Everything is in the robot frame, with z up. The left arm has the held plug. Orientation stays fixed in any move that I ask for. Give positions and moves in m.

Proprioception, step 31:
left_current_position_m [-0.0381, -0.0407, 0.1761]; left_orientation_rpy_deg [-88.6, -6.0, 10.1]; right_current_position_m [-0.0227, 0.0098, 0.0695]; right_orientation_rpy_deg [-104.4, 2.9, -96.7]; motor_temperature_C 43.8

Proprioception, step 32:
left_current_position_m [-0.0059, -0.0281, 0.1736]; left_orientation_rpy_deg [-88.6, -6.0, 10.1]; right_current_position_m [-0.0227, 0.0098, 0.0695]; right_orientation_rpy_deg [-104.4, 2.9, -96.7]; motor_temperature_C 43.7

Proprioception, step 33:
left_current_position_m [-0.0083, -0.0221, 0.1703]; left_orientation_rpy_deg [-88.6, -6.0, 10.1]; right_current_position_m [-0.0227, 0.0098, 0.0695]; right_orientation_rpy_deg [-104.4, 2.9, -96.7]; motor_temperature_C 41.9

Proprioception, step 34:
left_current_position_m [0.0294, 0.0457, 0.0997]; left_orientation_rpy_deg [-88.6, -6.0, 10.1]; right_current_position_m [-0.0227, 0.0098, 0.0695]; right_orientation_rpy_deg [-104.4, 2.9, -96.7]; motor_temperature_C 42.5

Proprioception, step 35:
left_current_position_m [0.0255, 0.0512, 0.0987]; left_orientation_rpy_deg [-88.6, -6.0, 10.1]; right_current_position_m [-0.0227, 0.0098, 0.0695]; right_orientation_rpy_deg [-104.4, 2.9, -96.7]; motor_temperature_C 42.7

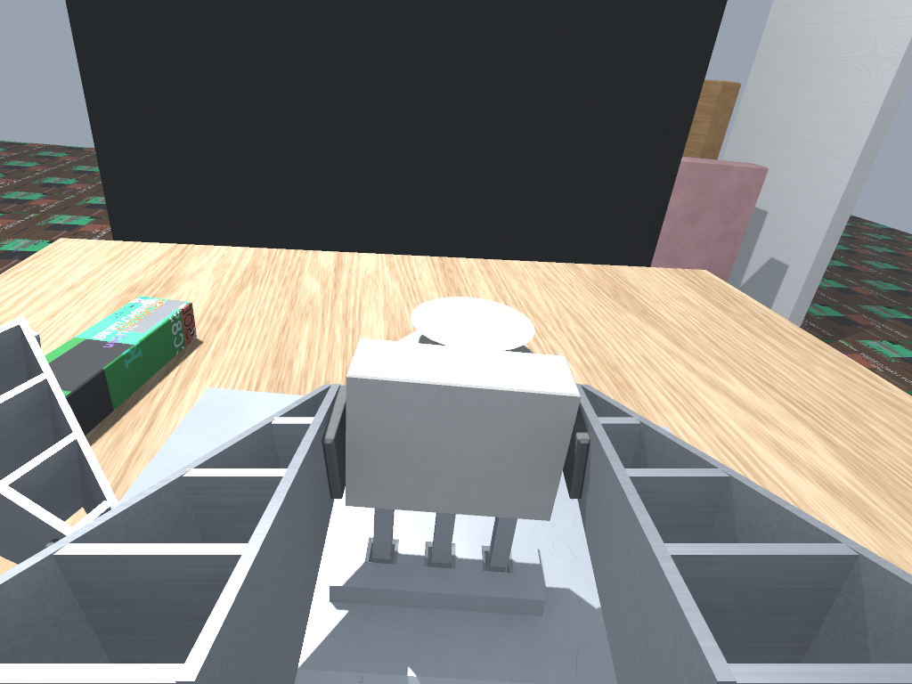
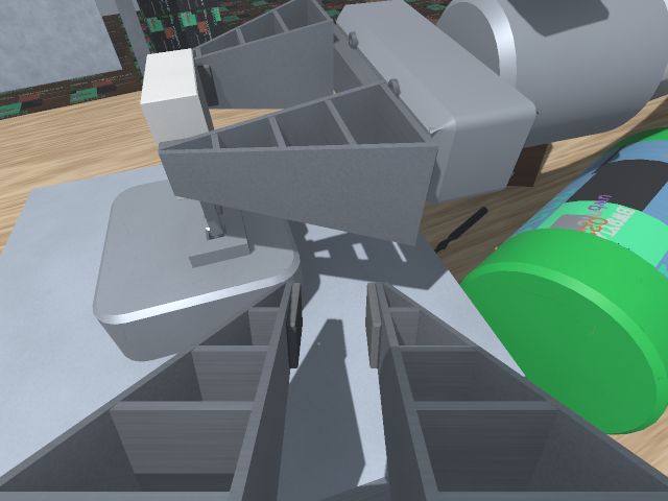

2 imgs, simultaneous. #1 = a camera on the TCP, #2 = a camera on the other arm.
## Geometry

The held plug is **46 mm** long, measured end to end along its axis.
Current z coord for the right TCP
0.0695 m
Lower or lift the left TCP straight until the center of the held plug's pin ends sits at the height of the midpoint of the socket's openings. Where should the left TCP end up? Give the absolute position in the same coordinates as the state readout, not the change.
[0.0255, 0.0512, 0.0985]
